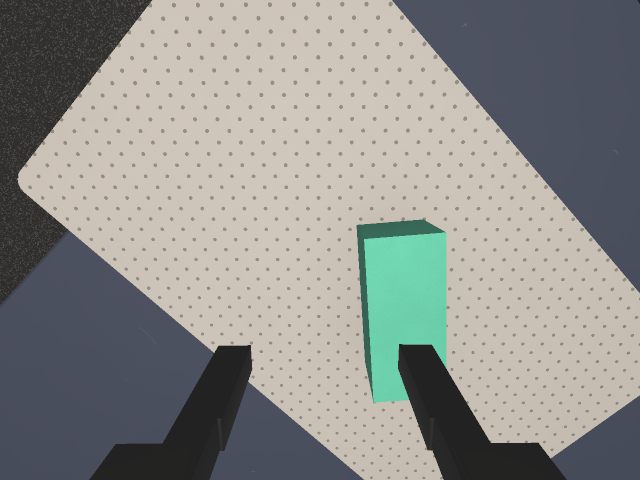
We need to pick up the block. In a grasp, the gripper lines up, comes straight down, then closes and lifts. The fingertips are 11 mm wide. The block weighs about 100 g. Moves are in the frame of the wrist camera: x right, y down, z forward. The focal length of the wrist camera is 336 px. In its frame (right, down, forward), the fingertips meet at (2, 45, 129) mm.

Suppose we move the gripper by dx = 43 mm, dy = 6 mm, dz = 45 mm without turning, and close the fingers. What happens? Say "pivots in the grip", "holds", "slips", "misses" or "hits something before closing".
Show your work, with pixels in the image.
Open fingertips: (353, 337) and (462, 337)
Their height above the table: 28 mm
Way in: clear.
The fingers overlap it by 8 mm from their tips.
Width at the pads: 37 mm
Once gripped, the pads press on it about 5° from head-on.
Weight: about 100 g
Center of mass: (399, 307), 12 mm horizontally from the middle of where it's gripped
The pads can hold that.
Answer: holds
